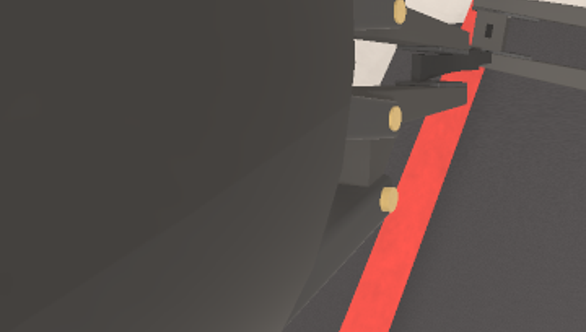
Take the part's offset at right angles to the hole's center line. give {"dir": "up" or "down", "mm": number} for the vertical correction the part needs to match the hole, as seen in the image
{"dir": "up", "mm": 8}
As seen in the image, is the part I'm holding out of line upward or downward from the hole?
downward
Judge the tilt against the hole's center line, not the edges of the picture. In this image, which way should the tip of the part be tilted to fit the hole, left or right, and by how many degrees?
Left, 13 degrees
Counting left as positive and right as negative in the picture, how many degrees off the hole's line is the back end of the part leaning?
13°
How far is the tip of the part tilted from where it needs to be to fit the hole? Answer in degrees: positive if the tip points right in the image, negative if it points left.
+13°
